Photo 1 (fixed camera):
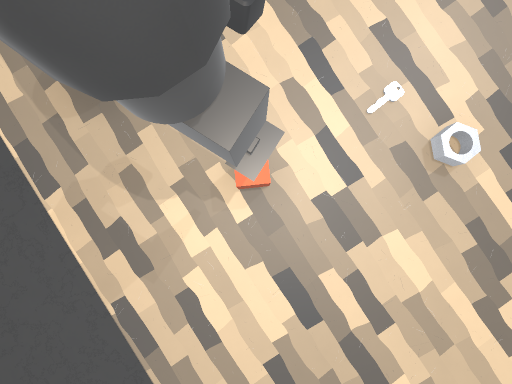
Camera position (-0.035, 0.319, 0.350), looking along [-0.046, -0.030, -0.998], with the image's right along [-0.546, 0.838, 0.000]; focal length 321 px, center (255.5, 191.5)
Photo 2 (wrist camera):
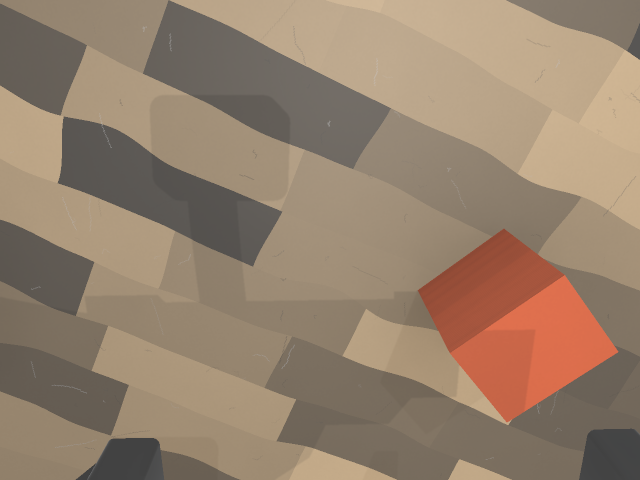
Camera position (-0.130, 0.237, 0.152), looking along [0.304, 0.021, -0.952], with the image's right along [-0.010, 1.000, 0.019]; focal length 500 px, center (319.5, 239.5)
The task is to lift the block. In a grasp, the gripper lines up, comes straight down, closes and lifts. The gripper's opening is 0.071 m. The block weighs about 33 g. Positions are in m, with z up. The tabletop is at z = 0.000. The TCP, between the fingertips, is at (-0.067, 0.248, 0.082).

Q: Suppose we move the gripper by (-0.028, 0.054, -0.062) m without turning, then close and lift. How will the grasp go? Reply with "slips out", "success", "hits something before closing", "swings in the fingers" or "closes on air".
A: closes on air

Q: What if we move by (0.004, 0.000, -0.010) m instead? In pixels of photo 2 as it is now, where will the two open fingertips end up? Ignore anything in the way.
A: (180, 446) and (550, 439)

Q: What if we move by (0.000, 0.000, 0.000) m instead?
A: (163, 468) and (580, 460)

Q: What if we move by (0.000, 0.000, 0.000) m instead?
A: (164, 466) and (579, 458)
